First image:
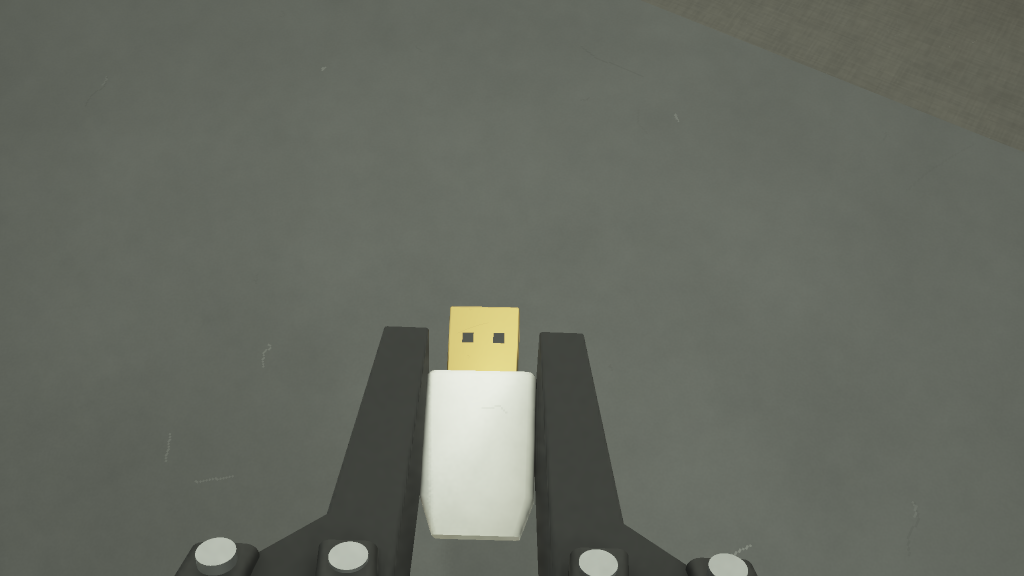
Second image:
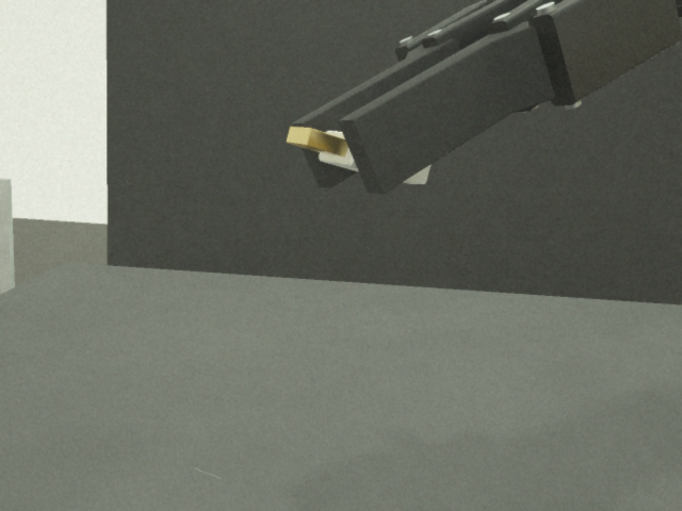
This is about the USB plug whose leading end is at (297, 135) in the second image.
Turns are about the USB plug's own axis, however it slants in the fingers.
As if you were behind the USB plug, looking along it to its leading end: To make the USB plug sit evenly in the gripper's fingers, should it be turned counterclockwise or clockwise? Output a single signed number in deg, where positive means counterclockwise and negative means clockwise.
-4
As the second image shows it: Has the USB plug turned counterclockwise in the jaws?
No
